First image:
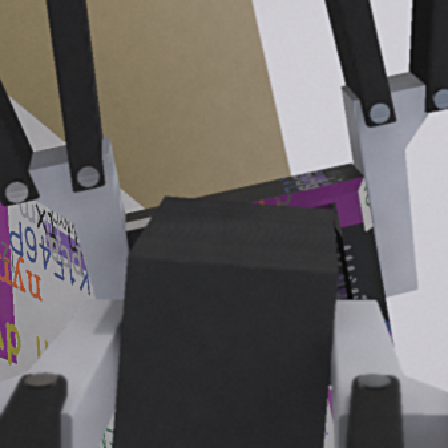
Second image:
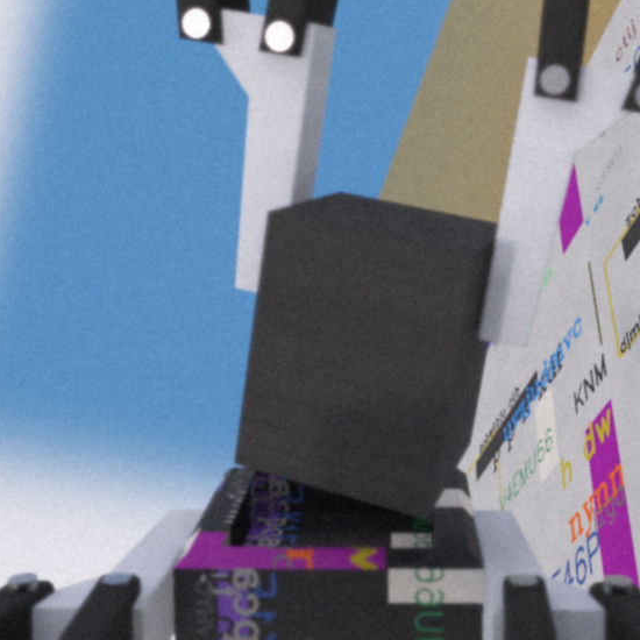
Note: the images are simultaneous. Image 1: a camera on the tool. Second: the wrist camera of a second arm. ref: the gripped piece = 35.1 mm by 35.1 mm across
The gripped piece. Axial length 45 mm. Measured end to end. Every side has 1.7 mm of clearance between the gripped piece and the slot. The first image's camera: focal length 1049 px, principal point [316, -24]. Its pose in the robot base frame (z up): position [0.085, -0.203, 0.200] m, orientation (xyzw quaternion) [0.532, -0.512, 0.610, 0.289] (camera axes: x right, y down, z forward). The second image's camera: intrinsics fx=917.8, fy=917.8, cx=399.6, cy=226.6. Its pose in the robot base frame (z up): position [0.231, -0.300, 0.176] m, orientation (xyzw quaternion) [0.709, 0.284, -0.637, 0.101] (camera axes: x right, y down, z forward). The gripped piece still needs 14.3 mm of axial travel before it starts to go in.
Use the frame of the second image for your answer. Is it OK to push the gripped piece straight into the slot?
Not yet. Tilt the gripped piece's back end 9° left and 5° to the far side, pivoting on its leading end. Roll it 15° counterclockwise, as seen from its back end. Shift the gripped piece 4.8 mm left and 11.2 mm to the far side. Then guide it straight in.
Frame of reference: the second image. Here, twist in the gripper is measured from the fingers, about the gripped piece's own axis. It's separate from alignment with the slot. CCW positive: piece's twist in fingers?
-4°
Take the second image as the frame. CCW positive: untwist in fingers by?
+4°
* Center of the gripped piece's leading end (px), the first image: [241, 286]
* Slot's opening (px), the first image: [267, 303]
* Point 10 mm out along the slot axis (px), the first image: [273, 320]
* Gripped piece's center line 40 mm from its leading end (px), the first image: [226, 358]
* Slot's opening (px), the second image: [336, 504]
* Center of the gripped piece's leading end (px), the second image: [360, 453]
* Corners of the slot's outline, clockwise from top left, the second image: [256, 470], [430, 470], [435, 547], [220, 546]
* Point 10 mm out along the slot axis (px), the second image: [336, 456]
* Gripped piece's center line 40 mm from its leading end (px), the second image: [393, 246]
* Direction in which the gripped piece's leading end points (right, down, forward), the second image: [-0.16, 0.97, 0.17]
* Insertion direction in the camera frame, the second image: [0.00, 1.00, 0.09]
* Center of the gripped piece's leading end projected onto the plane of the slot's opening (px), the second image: [361, 527]
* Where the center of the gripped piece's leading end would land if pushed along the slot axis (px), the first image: [235, 263]
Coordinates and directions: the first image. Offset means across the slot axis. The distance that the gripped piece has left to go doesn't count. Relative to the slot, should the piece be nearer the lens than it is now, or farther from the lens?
Farther
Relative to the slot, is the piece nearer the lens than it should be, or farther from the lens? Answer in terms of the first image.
Nearer
